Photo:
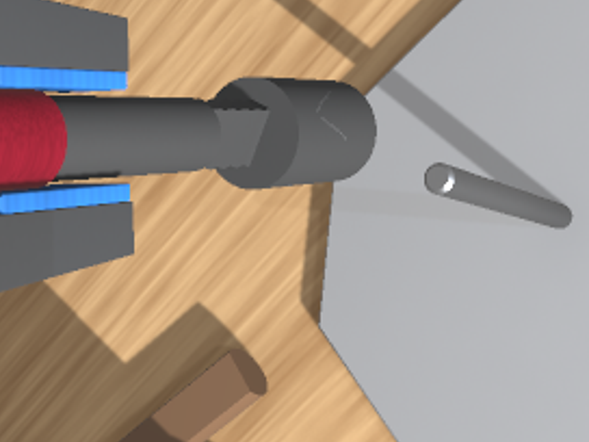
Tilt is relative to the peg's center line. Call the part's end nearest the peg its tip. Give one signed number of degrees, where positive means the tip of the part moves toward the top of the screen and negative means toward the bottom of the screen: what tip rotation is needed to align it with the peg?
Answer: -10
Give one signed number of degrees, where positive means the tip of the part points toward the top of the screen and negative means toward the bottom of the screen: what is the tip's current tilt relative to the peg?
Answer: 10
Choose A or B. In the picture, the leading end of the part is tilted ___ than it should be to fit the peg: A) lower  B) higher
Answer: B
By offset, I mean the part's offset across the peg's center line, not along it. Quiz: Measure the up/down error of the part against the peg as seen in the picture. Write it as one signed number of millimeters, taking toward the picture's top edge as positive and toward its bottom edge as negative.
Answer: +2.1 mm
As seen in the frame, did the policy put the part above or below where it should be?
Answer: Above
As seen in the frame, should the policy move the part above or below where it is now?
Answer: Below
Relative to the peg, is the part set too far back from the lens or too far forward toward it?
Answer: Too far back from the lens, 9.3 mm.
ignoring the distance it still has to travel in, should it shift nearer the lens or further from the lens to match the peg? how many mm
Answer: nearer the lens, 9.3 mm
